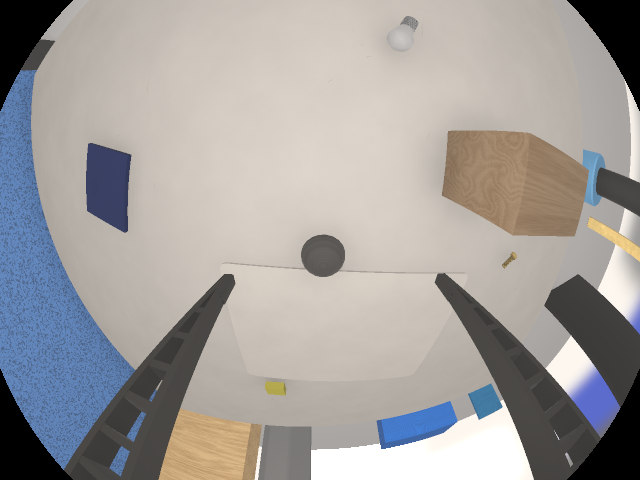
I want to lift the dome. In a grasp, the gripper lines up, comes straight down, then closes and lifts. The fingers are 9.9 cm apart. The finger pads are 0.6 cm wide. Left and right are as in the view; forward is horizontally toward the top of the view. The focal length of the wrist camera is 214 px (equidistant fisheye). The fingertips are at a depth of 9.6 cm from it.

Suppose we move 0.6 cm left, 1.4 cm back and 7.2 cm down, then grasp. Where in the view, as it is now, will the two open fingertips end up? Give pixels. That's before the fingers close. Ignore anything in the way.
(261, 241) and (384, 242)

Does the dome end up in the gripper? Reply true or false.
false

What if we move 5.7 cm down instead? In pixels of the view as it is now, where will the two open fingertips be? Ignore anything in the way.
(262, 232) and (400, 233)

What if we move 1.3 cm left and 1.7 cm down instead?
(223, 260) and (403, 262)

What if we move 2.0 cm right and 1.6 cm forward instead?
(270, 248) and (473, 248)

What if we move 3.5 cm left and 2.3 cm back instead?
(190, 308) and (365, 317)

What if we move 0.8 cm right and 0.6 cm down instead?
(253, 272) and (443, 271)

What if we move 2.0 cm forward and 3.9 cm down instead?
(251, 214) and (414, 216)

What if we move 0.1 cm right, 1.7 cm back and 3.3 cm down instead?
(257, 270) and (408, 270)

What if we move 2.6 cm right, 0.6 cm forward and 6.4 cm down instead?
(298, 220) and (427, 222)
